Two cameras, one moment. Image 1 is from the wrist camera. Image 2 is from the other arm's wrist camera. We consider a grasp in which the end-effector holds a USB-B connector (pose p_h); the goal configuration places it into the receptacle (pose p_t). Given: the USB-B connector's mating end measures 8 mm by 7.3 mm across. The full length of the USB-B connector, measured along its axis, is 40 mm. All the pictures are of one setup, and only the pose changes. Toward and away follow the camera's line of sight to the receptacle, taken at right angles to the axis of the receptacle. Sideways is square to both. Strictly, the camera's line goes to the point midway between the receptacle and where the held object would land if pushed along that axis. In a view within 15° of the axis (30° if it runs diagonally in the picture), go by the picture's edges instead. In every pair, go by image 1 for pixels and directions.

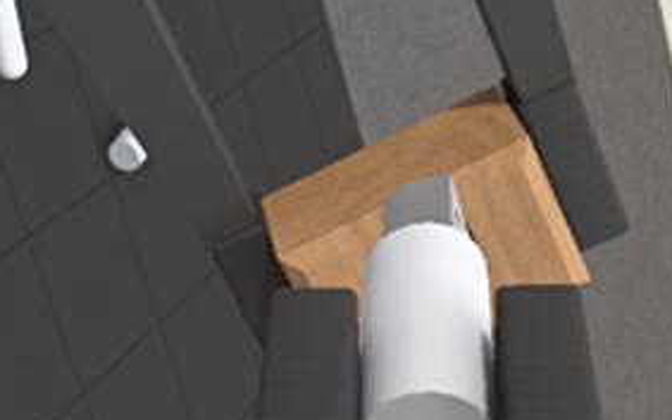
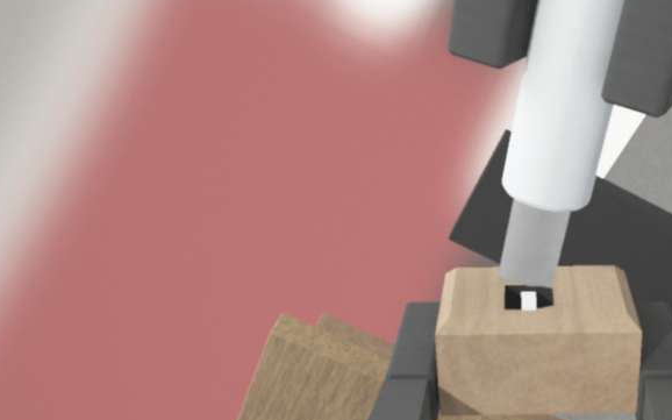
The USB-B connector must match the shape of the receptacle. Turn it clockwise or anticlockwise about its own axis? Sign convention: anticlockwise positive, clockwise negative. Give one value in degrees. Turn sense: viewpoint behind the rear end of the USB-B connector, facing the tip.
+8

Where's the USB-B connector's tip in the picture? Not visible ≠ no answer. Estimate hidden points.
(425, 212)

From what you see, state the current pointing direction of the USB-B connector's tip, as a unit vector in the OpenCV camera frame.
[0.03, -0.49, 0.87]

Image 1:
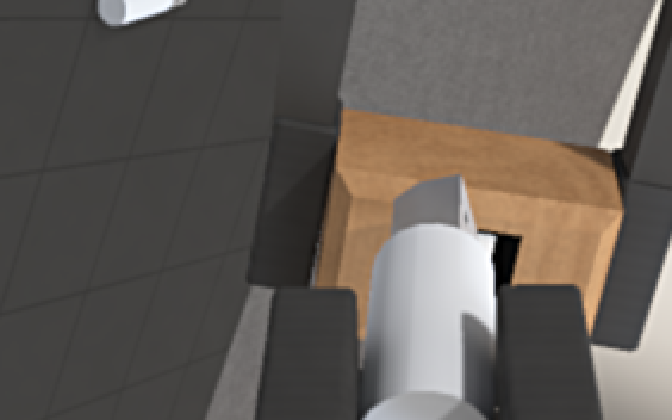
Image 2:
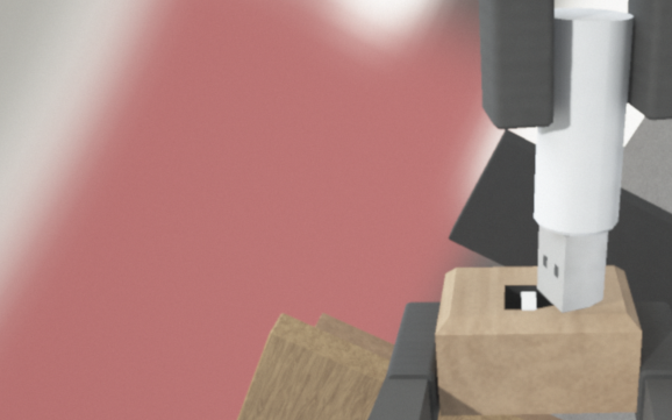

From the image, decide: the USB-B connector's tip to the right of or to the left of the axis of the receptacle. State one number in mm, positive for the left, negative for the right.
+4.4

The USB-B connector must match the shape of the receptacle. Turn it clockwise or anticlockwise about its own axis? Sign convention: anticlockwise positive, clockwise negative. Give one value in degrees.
-24

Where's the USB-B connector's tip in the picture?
(435, 213)

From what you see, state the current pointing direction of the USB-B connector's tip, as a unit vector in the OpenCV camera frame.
[0.06, -0.49, 0.87]

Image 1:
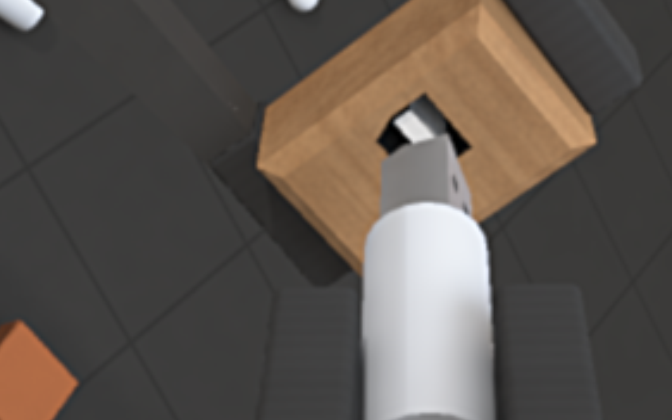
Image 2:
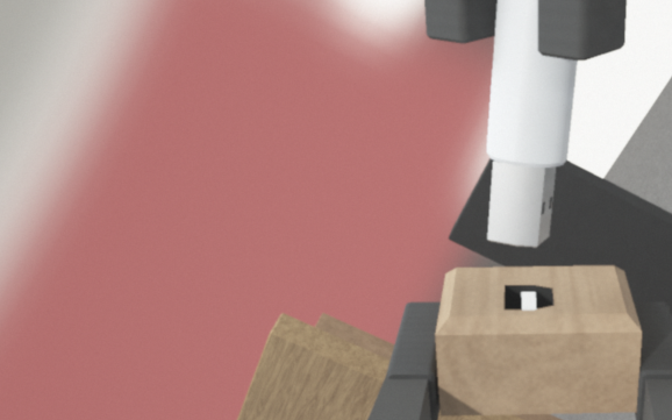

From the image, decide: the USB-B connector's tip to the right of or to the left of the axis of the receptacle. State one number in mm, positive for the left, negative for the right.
-0.3

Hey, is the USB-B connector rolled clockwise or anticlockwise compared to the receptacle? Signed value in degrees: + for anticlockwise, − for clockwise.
-20

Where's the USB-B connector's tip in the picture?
(424, 172)

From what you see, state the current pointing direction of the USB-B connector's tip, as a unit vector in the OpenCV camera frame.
[0.02, -0.62, 0.78]

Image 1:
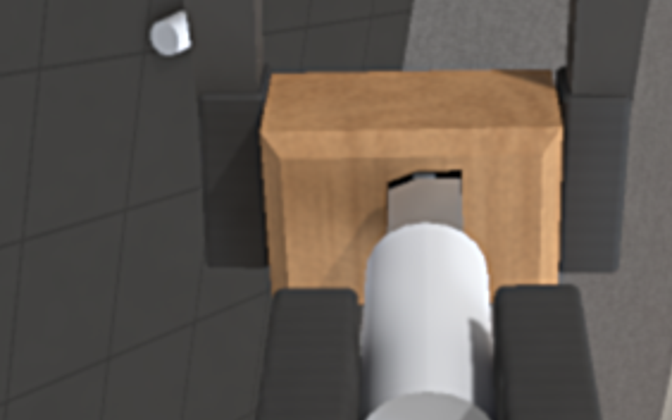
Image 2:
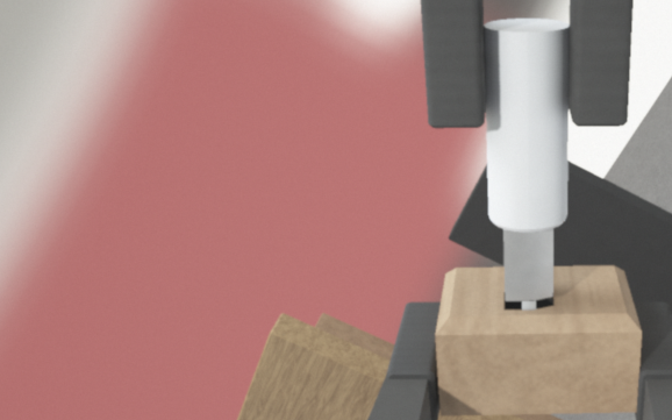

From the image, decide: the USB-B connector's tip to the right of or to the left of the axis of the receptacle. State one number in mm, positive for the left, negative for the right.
0.0

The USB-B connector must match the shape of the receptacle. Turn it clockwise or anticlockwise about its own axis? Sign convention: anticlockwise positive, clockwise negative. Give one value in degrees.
0

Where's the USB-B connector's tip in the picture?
(425, 212)

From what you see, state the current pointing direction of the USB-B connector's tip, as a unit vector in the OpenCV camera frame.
[0.03, -0.49, 0.87]
